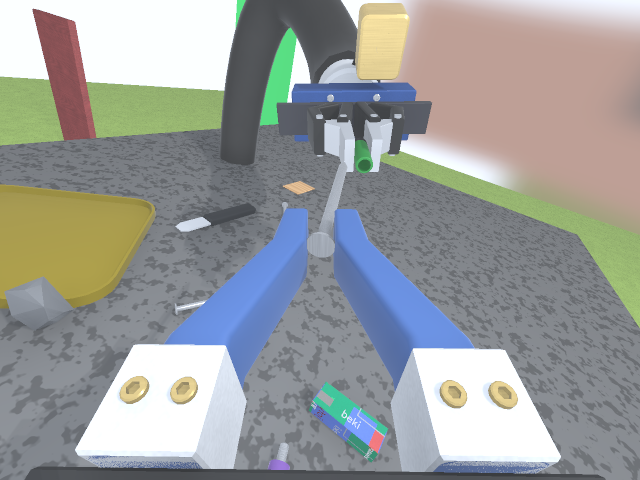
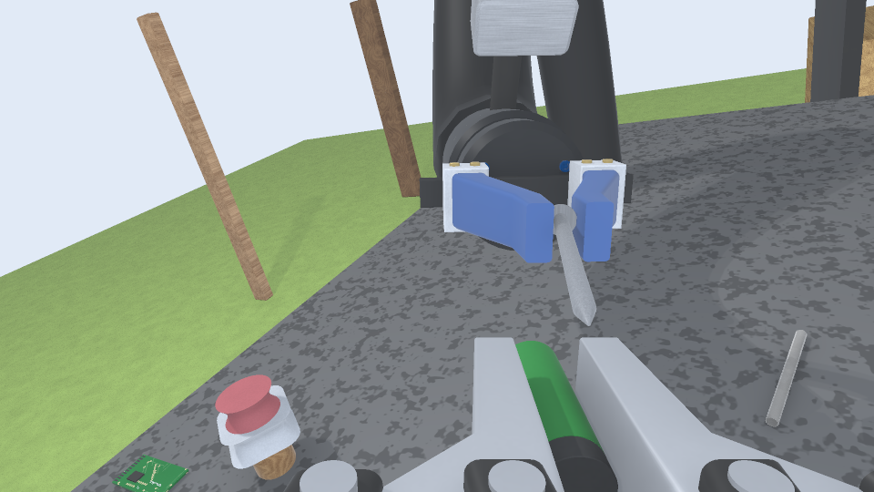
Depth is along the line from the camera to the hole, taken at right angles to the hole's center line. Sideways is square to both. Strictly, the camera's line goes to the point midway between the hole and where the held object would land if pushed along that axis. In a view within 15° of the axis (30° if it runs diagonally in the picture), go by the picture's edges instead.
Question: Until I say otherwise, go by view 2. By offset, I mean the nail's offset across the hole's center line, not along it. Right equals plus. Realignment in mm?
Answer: -12.2 mm
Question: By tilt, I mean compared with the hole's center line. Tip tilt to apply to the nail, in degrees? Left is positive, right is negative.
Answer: -10°
